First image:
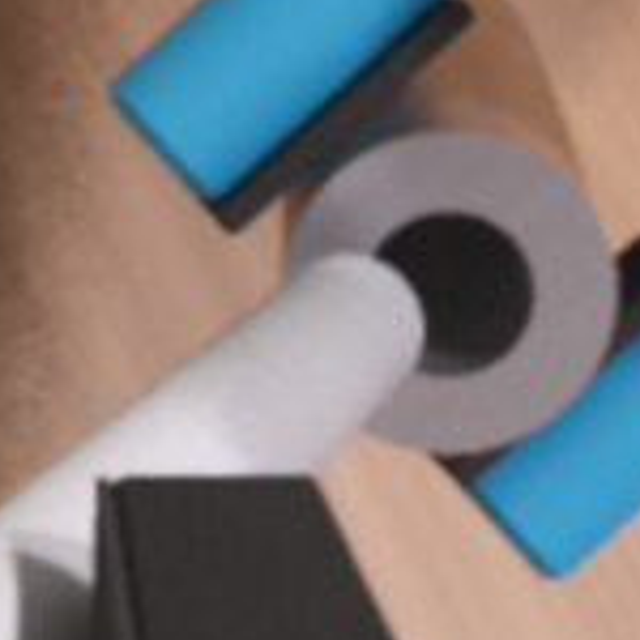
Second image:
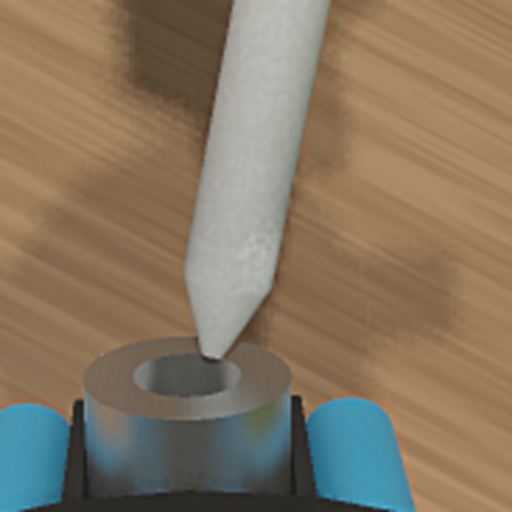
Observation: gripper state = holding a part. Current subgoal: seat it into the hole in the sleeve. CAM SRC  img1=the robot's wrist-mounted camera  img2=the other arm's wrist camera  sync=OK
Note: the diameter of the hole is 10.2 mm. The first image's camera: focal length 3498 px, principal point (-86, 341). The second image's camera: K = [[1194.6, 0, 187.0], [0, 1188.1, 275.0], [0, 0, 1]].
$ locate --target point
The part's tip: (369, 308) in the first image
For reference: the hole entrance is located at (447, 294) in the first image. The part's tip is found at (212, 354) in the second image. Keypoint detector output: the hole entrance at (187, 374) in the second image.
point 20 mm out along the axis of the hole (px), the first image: (464, 389)
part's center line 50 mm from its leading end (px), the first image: (185, 479)
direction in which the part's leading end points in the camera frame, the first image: [0.29, -0.16, 0.94]
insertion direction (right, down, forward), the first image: [0.10, -0.27, 0.96]
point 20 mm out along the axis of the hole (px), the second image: (183, 168)
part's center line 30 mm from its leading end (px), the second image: (273, 46)
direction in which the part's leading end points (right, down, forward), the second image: [-0.18, 0.95, 0.24]
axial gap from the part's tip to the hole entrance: 0 mm
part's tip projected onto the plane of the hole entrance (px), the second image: (212, 358)
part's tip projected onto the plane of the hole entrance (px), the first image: (369, 306)

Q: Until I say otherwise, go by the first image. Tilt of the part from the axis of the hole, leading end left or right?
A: right

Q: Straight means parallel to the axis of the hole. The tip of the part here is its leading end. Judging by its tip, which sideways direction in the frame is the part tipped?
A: Right

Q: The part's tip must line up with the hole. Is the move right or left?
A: right

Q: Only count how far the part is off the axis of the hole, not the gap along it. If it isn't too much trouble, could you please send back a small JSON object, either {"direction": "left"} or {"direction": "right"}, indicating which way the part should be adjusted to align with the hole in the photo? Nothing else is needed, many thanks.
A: {"direction": "right"}

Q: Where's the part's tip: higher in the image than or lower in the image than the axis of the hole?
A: lower

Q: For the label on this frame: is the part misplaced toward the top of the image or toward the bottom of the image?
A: Bottom

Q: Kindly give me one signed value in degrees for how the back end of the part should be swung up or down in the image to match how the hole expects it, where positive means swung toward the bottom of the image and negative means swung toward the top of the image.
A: +5°

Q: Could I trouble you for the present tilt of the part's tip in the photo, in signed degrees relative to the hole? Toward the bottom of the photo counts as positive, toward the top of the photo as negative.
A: +5°
